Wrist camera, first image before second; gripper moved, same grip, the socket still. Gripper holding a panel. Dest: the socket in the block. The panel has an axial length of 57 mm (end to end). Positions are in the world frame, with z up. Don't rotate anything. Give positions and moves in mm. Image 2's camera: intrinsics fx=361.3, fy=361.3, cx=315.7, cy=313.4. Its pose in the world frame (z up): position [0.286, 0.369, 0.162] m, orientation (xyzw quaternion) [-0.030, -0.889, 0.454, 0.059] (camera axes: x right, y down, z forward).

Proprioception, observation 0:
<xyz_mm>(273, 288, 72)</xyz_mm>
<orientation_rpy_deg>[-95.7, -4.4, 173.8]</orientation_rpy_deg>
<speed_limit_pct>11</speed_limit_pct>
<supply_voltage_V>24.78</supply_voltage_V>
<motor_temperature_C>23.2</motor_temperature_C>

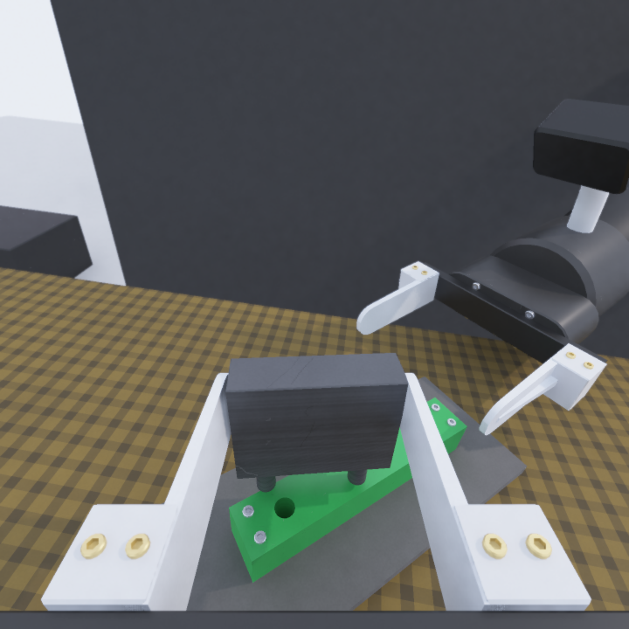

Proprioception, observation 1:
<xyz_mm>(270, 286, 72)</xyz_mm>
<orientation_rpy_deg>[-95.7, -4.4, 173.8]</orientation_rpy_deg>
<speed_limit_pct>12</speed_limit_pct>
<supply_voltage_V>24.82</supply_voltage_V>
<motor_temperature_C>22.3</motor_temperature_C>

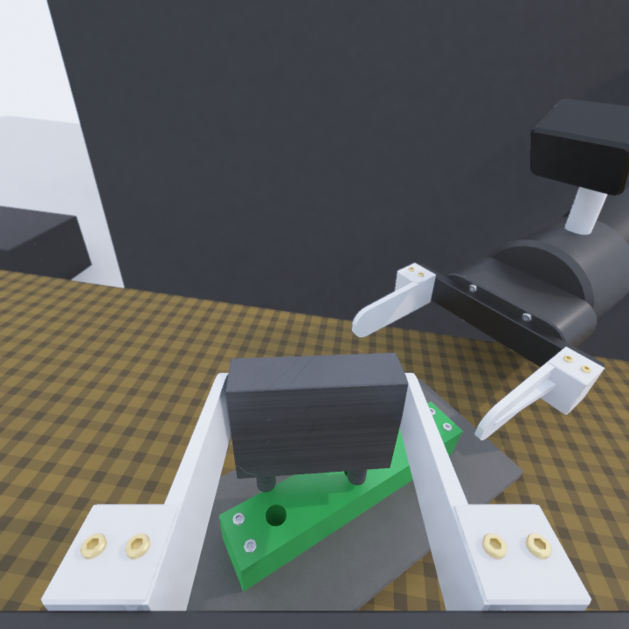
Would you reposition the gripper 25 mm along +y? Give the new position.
(270, 311, 72)
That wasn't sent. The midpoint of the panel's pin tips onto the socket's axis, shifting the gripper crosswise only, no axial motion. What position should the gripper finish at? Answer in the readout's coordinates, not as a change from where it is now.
(268, 289, 72)
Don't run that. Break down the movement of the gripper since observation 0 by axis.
(-3, -2, 0)
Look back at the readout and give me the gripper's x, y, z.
(270, 286, 72)
